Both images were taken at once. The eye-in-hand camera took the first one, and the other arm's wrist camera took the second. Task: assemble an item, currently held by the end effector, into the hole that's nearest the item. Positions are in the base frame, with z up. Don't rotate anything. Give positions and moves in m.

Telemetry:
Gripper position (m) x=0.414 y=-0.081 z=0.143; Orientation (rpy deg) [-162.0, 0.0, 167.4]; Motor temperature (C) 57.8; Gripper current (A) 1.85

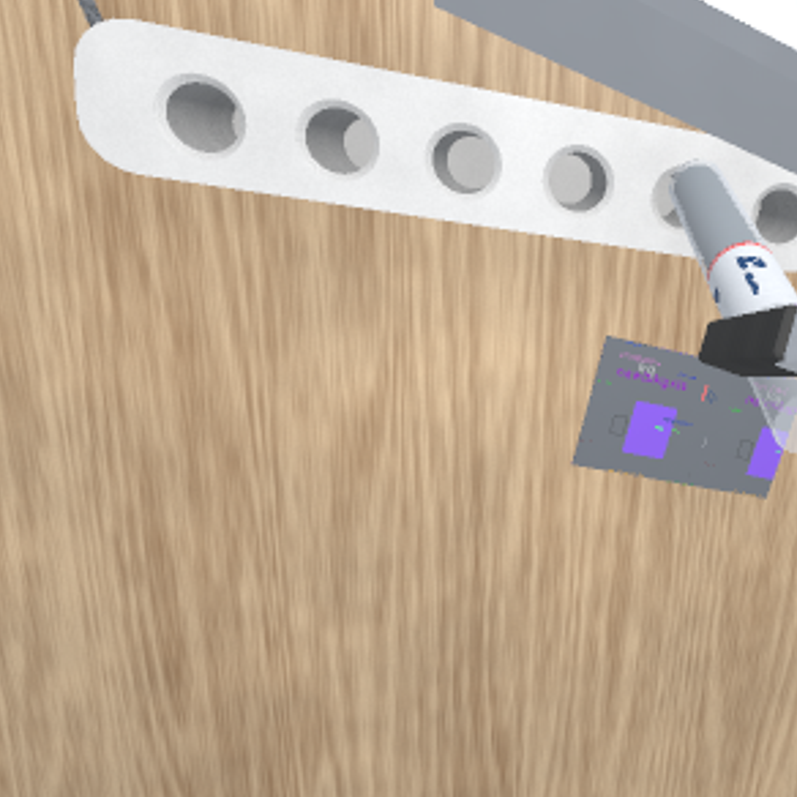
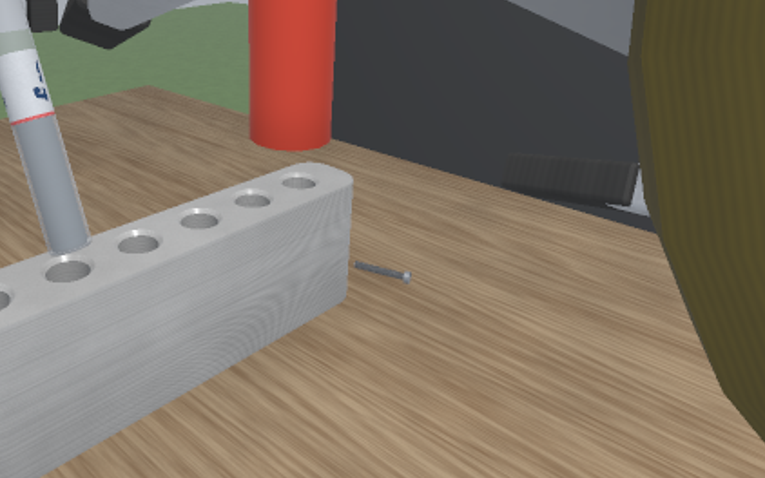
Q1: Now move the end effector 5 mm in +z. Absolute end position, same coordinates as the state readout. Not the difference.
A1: x=0.414 y=-0.081 z=0.148
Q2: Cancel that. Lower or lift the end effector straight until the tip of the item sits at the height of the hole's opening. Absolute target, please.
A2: x=0.414 y=-0.081 z=0.134
